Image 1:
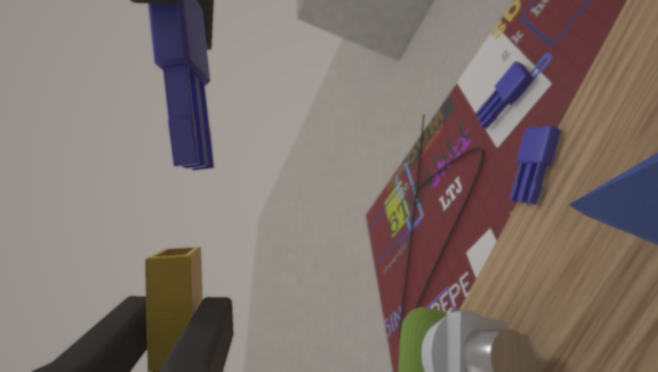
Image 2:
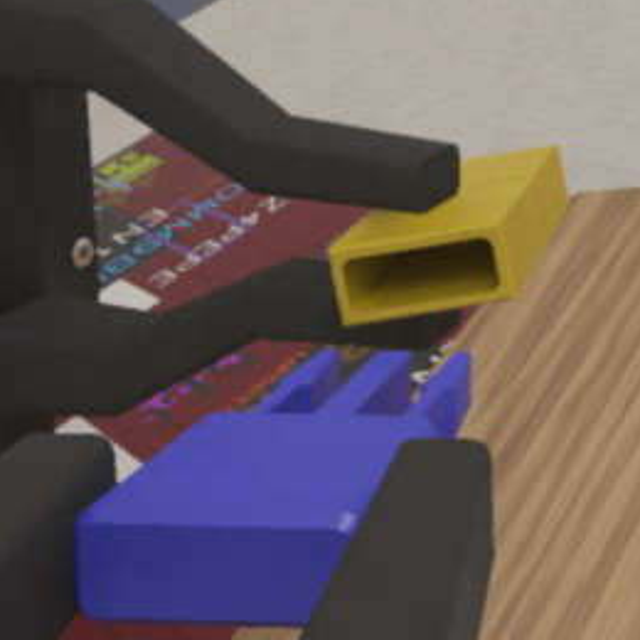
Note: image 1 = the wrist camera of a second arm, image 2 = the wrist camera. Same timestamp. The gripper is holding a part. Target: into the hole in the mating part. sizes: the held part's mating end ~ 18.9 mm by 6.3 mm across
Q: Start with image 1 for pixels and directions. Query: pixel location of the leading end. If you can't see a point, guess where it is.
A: (195, 167)
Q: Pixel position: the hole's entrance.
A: (176, 251)
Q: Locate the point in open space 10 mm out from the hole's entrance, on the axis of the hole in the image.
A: (175, 214)
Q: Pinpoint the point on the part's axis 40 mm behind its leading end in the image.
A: (179, 25)
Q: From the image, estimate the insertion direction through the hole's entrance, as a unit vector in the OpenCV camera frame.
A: [0.04, 1.00, -0.04]
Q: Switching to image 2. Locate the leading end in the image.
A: (397, 377)
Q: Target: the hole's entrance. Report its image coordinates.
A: (420, 275)
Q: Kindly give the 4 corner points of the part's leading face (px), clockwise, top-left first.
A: (322, 349), (471, 351), (471, 406), (322, 403)
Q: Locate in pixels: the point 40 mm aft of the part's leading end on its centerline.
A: (262, 522)
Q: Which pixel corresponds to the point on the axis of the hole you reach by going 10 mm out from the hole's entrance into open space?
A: (400, 299)
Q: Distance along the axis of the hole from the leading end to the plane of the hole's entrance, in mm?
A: 22.6 mm
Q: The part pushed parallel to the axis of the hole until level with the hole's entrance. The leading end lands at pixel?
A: (443, 312)
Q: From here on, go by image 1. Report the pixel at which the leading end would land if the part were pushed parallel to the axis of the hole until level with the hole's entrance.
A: (197, 249)
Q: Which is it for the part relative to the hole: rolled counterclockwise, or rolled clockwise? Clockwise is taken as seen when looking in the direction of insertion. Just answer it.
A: Clockwise
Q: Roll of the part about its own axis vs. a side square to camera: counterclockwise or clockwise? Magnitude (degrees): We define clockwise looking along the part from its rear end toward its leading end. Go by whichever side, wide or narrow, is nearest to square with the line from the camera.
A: Clockwise, 16.4°
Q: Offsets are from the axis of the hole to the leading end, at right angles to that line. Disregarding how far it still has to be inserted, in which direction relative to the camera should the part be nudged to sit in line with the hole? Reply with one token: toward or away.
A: toward
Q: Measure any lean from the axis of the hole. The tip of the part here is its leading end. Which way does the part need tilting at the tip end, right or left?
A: Left
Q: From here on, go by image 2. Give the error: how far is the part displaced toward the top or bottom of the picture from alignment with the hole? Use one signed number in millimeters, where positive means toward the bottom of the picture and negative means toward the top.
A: +4.9 mm
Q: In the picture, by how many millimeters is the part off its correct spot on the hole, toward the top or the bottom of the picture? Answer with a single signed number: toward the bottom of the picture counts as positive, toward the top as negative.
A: +4.9 mm
